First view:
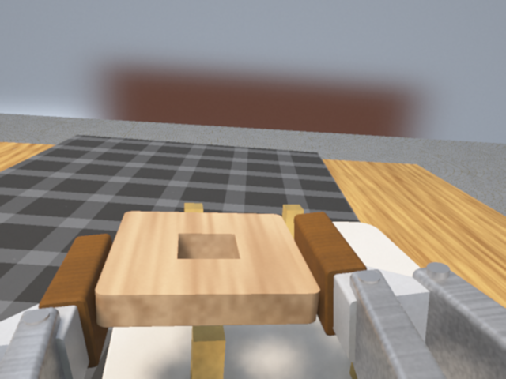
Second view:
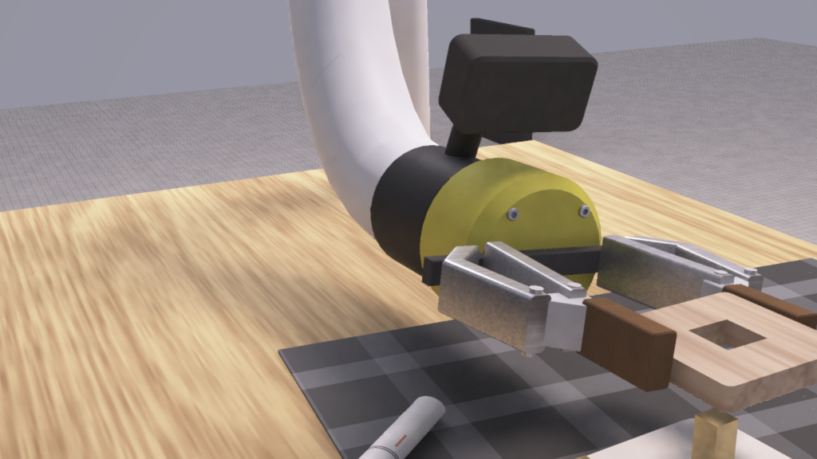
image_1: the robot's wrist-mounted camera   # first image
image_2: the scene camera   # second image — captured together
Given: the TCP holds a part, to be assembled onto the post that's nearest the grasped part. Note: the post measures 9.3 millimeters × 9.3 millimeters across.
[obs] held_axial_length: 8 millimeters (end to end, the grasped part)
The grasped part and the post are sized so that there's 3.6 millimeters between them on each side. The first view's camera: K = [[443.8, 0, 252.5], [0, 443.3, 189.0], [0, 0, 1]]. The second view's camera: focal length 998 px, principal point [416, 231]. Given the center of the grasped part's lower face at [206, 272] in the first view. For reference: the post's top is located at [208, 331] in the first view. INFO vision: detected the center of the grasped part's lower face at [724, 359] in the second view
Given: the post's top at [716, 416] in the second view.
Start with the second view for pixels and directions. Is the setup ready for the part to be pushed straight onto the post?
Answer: Yes. It's lined up and straight, so push it straight on.
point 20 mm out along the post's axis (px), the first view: [211, 271]
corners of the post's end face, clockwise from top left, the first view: [192, 322], [222, 321], [225, 340], [193, 341]
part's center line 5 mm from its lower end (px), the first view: [207, 256]
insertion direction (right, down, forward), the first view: [-0.07, 0.95, 0.30]
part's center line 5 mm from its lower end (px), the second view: [726, 344]
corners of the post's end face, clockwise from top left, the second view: [695, 414], [715, 406], [738, 419], [717, 427]
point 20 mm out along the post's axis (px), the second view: [722, 359]
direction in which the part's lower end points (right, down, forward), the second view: [0.01, 0.95, 0.32]
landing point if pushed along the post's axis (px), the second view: [719, 415]
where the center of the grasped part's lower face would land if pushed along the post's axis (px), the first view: [203, 331]
